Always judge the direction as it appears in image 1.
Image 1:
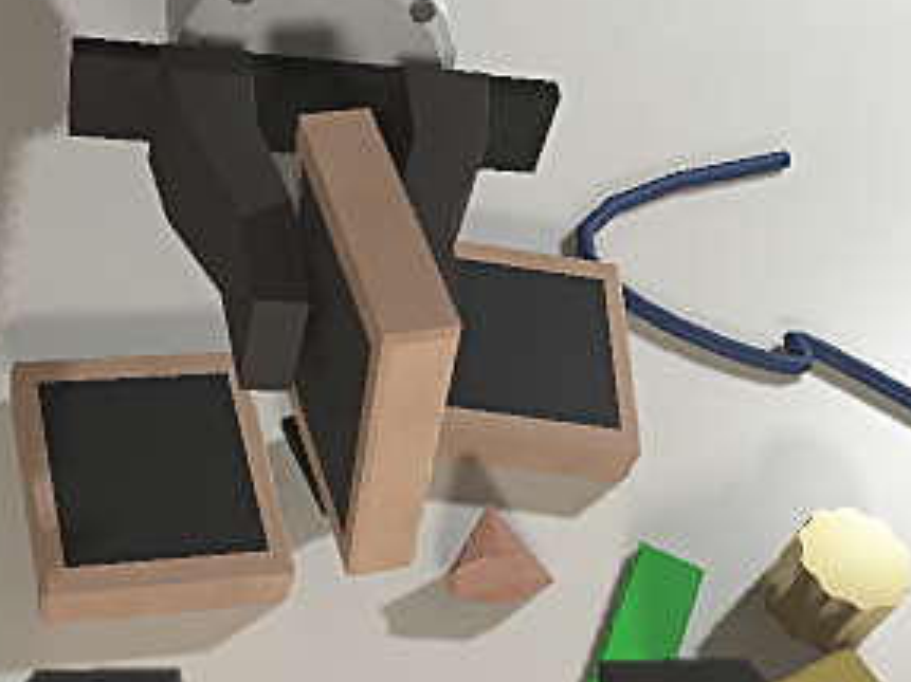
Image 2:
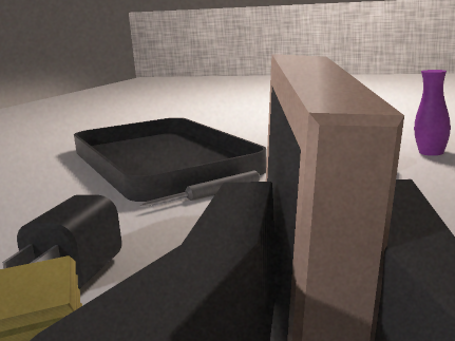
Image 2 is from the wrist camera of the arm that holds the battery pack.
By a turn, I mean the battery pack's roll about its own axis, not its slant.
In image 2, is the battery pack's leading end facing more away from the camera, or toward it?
away

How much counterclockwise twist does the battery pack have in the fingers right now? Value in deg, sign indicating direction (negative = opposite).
5
